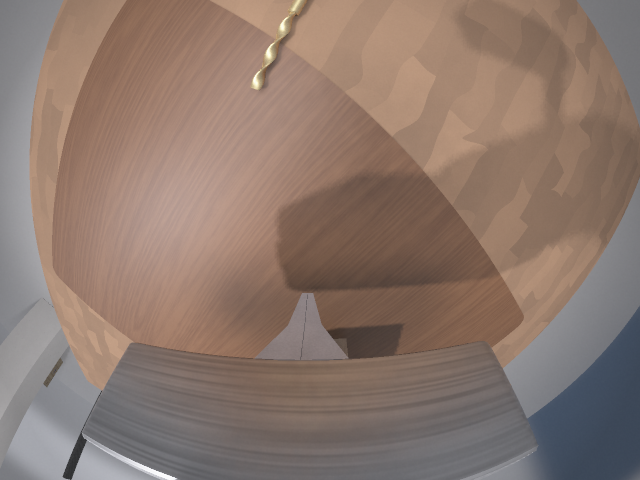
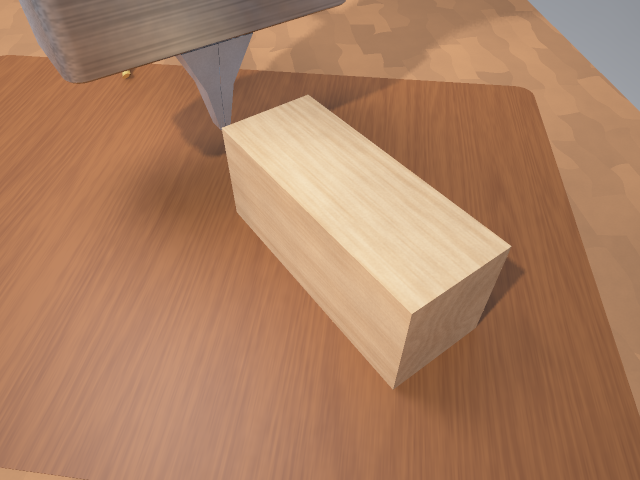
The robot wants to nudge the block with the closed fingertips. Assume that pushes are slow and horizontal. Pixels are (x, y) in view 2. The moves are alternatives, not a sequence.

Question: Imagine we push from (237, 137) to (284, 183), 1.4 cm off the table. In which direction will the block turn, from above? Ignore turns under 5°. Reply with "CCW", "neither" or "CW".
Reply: neither

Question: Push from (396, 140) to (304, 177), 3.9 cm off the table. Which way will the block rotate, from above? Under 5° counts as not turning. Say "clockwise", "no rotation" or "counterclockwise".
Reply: counterclockwise

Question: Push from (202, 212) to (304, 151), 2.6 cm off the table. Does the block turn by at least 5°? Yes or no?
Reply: Yes

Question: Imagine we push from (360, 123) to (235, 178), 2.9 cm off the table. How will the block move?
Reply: It slides, and turns counterclockwise by about 40° (seen from above).

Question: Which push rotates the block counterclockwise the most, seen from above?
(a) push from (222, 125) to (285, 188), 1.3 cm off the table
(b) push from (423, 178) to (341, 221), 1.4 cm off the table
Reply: (b)

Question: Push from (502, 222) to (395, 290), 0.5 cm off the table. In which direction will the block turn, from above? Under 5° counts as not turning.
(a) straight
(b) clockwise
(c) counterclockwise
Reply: b

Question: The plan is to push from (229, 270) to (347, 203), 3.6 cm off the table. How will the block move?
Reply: It slides along with almost no turn.

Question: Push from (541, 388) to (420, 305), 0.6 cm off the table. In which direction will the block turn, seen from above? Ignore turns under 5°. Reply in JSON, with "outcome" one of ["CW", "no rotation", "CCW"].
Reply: {"outcome": "no rotation"}

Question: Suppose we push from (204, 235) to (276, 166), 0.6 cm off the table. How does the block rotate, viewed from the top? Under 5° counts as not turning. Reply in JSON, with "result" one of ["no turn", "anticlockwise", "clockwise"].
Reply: {"result": "clockwise"}

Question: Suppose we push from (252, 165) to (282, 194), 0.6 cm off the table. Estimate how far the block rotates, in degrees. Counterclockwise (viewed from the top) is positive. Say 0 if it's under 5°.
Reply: 0

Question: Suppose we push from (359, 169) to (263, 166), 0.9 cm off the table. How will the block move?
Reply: It slides, and turns counterclockwise by about 20° (seen from above).
